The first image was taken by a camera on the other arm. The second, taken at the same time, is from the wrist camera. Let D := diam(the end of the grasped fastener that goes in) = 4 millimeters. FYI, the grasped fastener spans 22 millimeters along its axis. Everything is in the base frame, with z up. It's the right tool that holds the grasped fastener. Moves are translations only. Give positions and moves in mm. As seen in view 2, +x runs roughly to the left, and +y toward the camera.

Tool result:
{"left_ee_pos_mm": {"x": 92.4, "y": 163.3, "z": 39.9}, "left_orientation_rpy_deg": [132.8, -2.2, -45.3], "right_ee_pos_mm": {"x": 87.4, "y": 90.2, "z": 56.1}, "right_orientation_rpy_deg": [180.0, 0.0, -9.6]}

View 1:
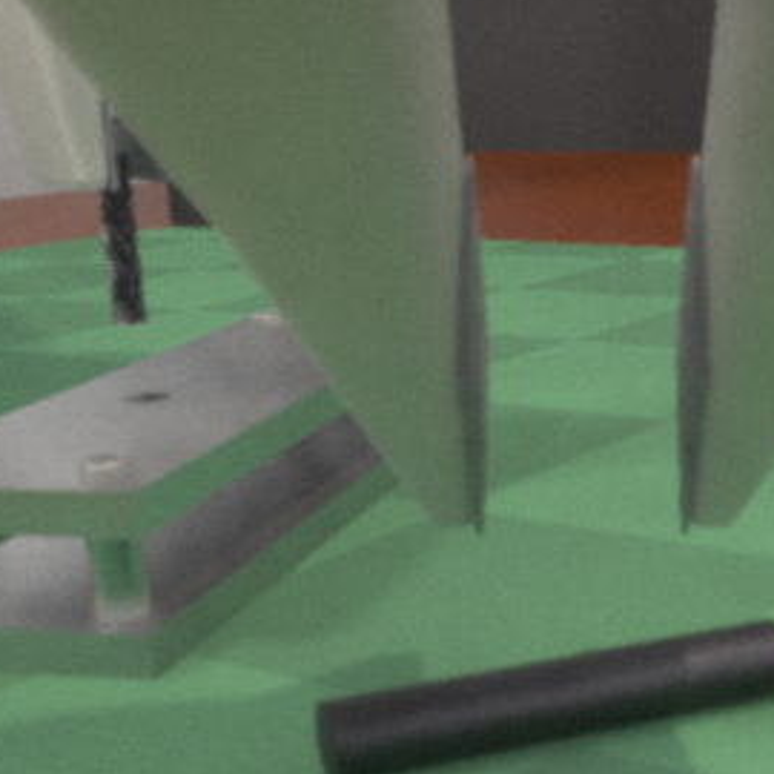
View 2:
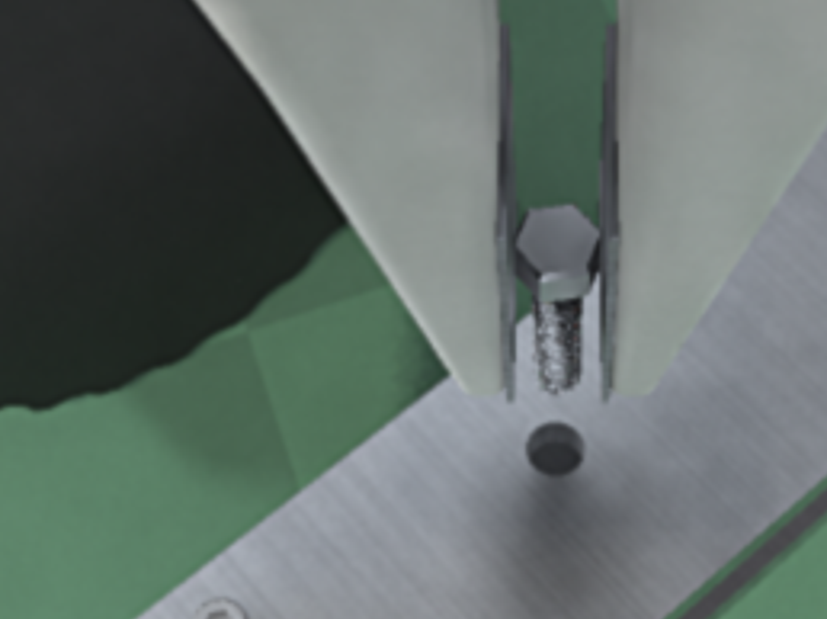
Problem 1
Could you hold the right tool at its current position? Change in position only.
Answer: {"x": 0.0, "y": 0.0, "z": 0.0}
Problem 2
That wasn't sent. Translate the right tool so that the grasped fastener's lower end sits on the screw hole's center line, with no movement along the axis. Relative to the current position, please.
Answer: {"x": 0.7, "y": 3.2, "z": 0.0}
